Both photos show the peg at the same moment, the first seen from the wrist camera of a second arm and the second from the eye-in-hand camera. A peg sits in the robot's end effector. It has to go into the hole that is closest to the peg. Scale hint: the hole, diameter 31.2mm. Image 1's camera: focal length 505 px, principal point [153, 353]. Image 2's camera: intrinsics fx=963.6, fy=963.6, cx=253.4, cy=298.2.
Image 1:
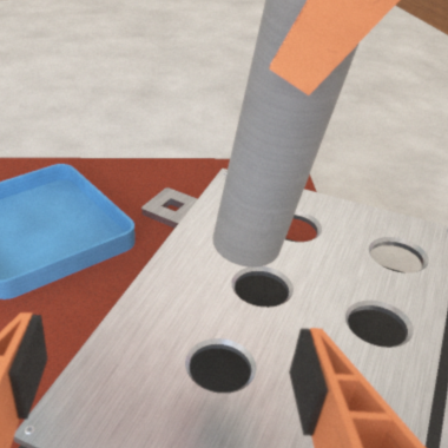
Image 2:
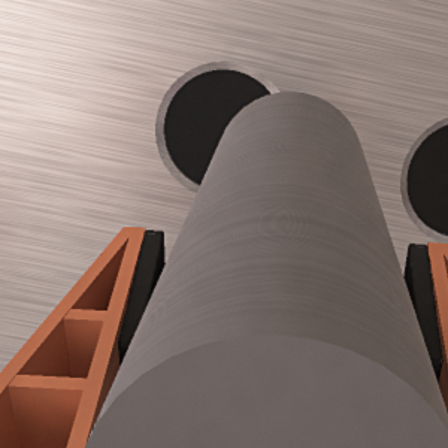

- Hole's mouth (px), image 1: [220, 364]
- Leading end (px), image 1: [246, 242]
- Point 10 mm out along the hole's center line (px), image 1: [222, 351]
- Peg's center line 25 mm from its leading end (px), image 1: [261, 191]
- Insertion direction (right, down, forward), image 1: [-0.01, 0.65, 0.76]
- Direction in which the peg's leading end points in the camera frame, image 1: [-0.07, 0.57, 0.82]
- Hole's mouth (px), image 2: [223, 131]
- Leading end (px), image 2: [289, 166]
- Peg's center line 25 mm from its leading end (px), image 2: [288, 196]
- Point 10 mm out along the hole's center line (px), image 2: [223, 134]
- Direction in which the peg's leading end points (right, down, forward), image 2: [0.05, -0.33, 0.94]
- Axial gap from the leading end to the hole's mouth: 65.0 mm
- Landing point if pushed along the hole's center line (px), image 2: [272, 137]
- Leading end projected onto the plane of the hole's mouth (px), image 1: [227, 346]
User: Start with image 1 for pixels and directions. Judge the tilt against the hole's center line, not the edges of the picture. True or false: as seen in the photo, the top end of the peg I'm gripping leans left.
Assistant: False
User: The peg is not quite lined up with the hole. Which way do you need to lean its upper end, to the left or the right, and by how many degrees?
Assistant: To the left, 5°
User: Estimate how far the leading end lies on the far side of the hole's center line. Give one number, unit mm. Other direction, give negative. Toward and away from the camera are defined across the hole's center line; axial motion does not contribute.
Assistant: 12.6
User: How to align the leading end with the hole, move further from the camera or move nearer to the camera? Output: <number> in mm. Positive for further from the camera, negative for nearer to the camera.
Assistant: -12.6
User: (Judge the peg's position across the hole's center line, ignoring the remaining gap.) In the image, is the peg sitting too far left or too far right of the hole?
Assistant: Right
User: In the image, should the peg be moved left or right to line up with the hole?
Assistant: Left
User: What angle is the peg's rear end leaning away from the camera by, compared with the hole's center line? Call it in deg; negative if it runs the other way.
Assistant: -5
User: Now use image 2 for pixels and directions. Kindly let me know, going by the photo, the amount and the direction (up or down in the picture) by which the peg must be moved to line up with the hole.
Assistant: Up, 1.4 mm
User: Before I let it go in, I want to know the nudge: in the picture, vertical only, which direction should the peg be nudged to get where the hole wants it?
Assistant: Up
